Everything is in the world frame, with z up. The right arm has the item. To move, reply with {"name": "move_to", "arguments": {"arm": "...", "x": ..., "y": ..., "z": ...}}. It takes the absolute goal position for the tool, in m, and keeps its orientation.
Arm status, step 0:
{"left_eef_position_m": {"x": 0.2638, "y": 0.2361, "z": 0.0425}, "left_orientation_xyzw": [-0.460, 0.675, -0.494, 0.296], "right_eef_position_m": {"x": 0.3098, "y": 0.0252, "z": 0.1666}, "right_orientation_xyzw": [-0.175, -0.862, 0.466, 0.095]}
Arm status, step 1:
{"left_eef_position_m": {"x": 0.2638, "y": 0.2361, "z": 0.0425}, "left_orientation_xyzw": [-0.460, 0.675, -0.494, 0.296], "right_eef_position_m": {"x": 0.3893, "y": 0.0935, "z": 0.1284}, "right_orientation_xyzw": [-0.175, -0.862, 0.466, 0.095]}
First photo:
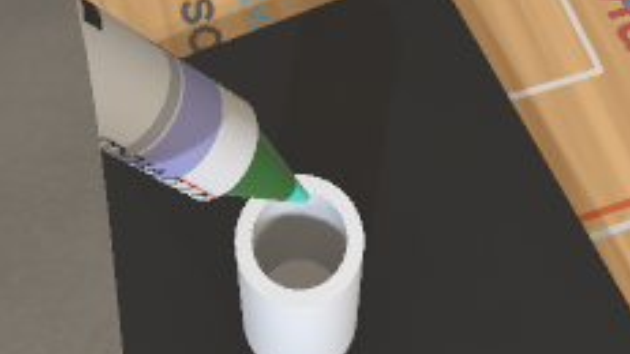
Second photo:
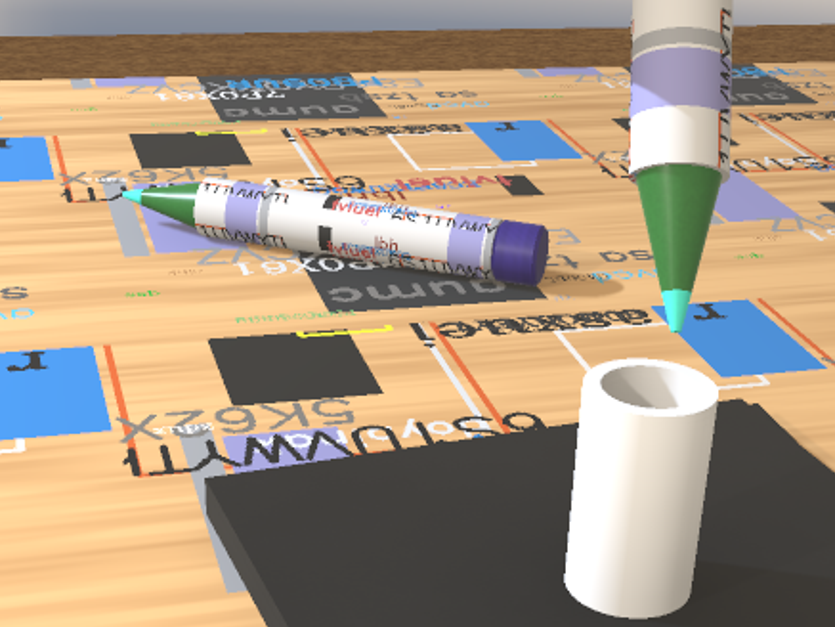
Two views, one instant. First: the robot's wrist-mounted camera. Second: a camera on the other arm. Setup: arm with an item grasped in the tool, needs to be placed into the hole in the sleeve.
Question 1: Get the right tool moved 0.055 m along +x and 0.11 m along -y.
{"name": "move_to", "arguments": {"arm": "right", "x": 0.4443, "y": -0.0165, "z": 0.1284}}
